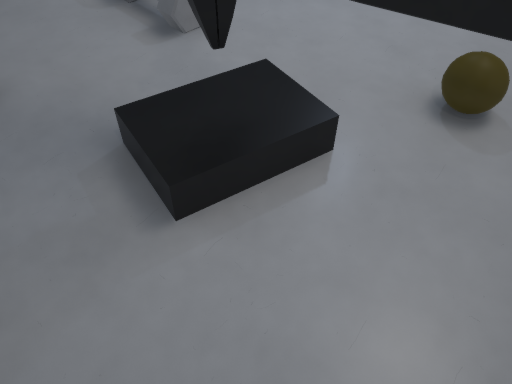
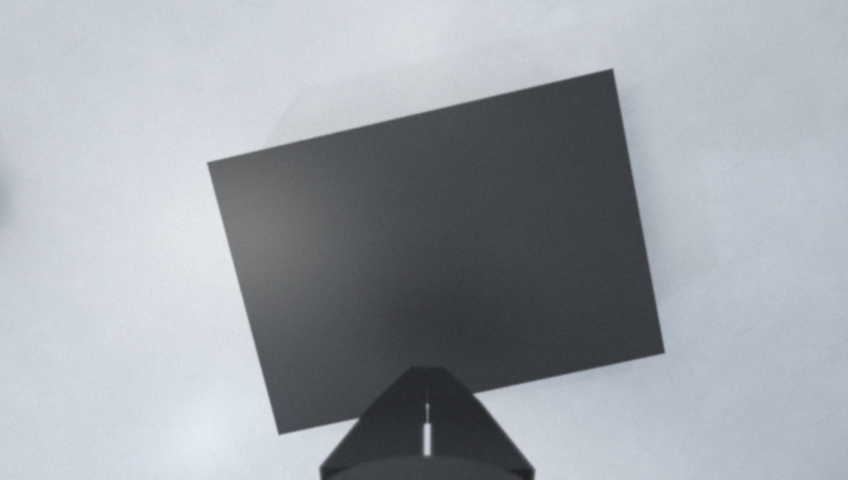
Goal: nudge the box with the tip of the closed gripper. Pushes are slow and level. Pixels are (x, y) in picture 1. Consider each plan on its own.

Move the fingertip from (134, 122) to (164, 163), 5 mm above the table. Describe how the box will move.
It slides, and turns counterclockwise by about 25° (seen from above).

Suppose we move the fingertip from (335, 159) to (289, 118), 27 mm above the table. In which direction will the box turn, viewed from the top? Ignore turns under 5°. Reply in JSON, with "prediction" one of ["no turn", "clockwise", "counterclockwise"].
{"prediction": "counterclockwise"}

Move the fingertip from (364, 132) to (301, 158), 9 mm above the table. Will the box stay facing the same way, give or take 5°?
No

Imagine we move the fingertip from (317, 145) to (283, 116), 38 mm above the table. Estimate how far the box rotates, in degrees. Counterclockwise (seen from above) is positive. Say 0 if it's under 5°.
15

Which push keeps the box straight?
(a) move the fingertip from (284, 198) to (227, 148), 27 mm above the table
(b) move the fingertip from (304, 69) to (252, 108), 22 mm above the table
(b)
